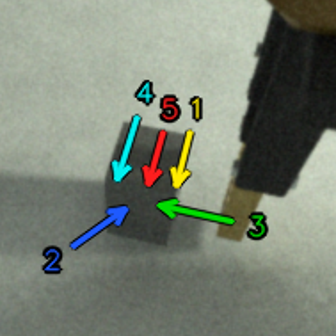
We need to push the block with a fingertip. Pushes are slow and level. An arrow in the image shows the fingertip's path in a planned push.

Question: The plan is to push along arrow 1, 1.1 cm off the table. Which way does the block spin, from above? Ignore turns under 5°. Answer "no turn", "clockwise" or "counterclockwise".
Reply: clockwise
